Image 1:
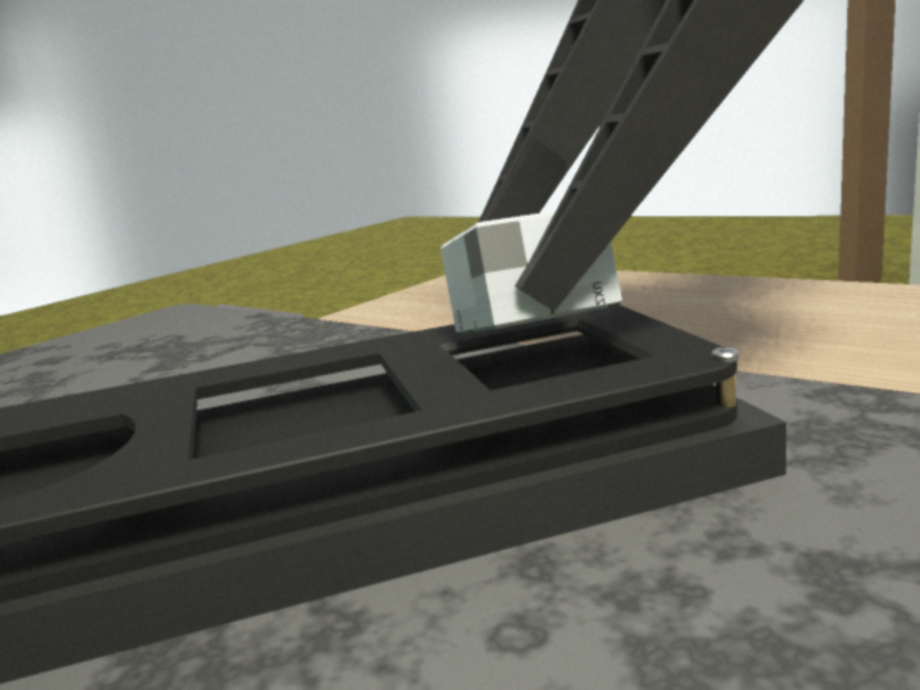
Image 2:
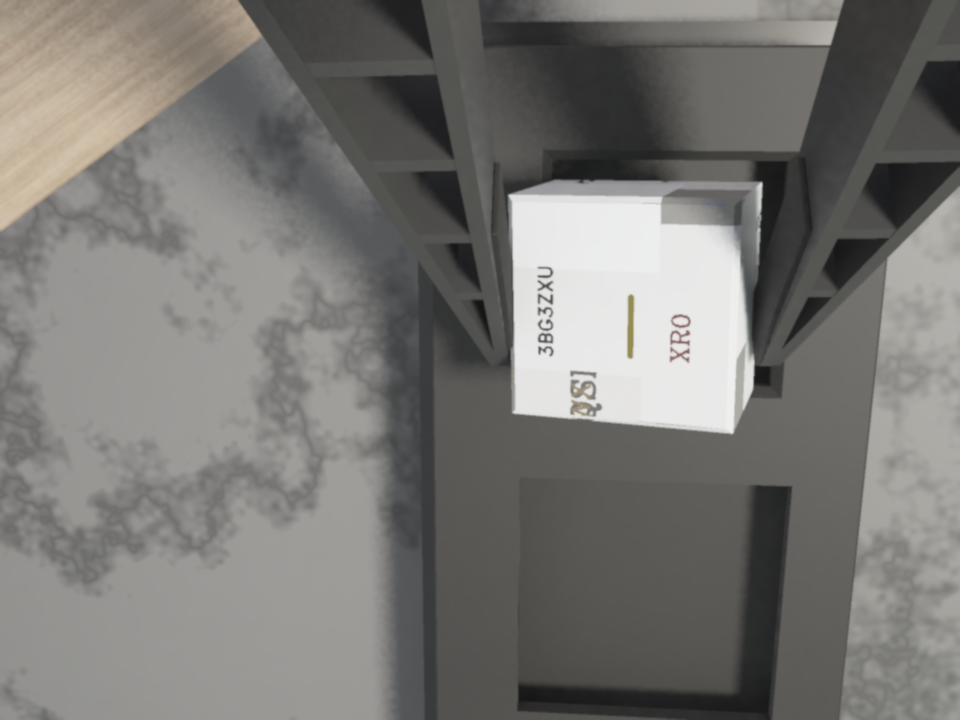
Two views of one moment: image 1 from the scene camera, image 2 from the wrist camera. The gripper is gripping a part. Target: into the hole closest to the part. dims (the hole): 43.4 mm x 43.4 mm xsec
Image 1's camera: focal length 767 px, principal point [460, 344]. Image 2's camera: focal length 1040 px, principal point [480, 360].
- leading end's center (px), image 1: [534, 320]
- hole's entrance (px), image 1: [539, 350]
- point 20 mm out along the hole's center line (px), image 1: [533, 281]
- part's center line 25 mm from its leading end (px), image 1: [518, 234]
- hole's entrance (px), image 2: [664, 276]
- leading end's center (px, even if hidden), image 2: [653, 282]
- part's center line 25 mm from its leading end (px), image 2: [621, 310]
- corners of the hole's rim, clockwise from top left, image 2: [552, 160], [790, 161], [772, 389], [548, 383]
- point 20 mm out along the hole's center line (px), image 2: [674, 298]
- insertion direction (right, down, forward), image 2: [0.08, -0.26, 0.96]
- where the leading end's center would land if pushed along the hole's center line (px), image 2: [650, 274]
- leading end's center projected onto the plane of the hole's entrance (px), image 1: [537, 347]

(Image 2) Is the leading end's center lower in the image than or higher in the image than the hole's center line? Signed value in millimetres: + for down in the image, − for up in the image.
0

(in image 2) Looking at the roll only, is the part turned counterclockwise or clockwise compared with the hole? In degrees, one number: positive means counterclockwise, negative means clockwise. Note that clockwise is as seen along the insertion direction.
2

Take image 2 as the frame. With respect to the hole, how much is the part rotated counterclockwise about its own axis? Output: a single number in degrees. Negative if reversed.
2

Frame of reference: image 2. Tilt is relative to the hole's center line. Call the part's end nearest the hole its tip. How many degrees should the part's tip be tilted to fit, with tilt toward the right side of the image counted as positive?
-16°
